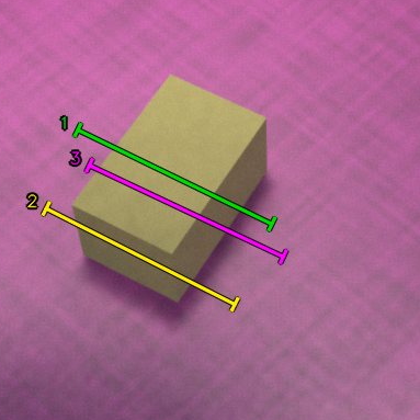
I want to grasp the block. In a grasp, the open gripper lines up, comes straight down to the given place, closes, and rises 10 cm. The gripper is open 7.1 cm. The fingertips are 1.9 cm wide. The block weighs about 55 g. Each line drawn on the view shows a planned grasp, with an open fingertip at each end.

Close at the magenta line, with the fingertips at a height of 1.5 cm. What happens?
It's held firmly, and lifts cleanly.
